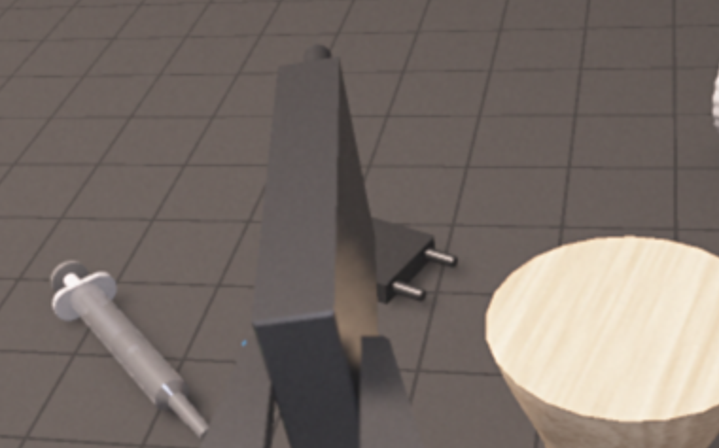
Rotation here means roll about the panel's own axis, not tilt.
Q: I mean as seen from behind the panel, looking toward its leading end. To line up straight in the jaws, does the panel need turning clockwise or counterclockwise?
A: Clockwise

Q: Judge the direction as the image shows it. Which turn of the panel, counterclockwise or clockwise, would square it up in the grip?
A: Clockwise
